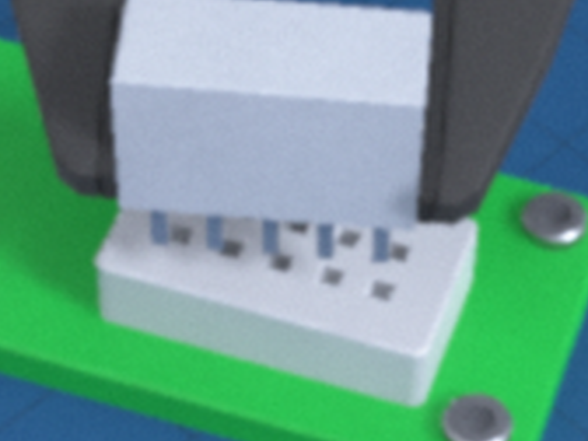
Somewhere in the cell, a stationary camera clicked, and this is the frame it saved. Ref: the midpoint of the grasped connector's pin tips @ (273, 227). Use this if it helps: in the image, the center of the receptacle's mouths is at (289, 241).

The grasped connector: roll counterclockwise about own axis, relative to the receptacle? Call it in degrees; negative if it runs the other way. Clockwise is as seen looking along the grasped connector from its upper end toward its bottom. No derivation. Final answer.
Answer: 14
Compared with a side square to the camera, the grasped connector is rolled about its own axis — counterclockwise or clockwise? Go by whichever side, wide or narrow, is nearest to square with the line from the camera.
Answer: clockwise
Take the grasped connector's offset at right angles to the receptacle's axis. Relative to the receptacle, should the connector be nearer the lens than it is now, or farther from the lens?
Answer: Farther
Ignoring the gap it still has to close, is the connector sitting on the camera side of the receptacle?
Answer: Yes
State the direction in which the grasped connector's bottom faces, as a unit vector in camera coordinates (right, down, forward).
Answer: [-0.07, 0.62, 0.78]
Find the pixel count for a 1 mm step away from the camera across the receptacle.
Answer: 7.9
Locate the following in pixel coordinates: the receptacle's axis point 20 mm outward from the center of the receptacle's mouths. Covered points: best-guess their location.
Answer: (290, 98)
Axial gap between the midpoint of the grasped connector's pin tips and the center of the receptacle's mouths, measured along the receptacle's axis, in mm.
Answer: 7.7 mm
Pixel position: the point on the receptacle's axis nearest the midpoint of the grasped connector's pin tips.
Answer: (289, 188)
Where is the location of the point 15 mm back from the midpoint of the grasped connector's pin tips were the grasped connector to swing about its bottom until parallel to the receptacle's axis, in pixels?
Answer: (273, 117)
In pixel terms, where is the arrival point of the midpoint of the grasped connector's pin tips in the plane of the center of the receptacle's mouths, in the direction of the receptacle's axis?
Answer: (273, 279)
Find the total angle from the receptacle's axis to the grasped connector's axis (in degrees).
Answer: 0°
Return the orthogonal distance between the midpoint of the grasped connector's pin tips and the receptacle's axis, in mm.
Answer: 5.0 mm
